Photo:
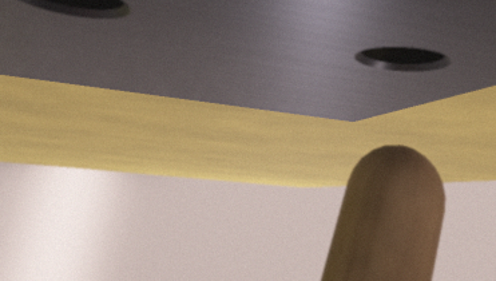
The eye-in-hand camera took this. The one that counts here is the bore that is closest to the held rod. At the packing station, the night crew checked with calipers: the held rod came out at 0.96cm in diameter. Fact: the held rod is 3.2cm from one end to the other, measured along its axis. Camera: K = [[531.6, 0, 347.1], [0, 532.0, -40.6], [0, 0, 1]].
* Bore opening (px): (402, 60)
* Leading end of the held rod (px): (406, 148)
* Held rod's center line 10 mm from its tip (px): (381, 257)
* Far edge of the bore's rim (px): (402, 70)
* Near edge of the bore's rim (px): (402, 48)
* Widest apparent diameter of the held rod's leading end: 19 px
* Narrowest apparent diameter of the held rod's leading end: 3 px
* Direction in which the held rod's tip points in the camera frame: [0.28, -0.85, 0.44]
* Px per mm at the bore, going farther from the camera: 2.2
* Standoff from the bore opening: 10.1 mm
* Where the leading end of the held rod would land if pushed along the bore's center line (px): (409, 49)

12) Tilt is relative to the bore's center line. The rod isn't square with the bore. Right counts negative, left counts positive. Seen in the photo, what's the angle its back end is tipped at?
12°

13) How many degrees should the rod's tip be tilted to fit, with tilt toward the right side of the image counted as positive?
-12°

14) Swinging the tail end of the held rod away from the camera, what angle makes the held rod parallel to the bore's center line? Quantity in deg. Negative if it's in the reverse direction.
4

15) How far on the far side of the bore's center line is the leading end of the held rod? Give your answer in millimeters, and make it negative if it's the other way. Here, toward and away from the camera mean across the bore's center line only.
-4.8
